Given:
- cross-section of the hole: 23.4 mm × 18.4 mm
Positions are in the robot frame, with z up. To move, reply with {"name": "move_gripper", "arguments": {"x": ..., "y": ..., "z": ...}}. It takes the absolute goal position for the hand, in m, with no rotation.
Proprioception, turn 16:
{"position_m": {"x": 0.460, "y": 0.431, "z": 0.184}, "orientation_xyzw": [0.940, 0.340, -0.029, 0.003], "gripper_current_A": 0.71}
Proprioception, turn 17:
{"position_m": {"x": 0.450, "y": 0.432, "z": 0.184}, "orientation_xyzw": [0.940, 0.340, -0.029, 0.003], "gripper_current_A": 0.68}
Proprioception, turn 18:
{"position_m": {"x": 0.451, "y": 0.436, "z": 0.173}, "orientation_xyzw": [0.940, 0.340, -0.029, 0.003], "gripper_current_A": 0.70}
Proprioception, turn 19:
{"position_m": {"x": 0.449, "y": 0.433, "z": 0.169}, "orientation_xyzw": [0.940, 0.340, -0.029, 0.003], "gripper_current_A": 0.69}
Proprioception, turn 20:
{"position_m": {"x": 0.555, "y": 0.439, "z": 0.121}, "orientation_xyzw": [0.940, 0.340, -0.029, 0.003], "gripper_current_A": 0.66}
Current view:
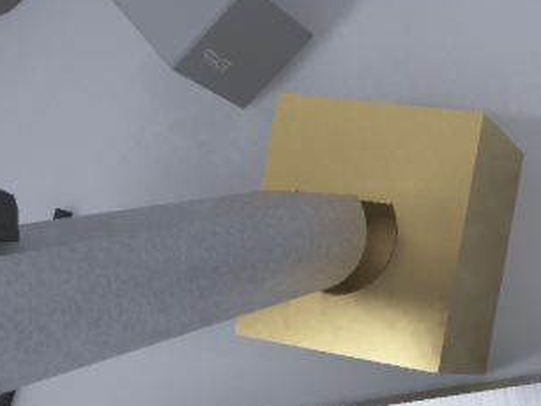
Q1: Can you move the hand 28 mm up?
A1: {"name": "move_gripper", "arguments": {"x": 0.555, "y": 0.439, "z": 0.149}}

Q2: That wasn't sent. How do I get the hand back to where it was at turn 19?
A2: {"name": "move_gripper", "arguments": {"x": 0.449, "y": 0.433, "z": 0.169}}
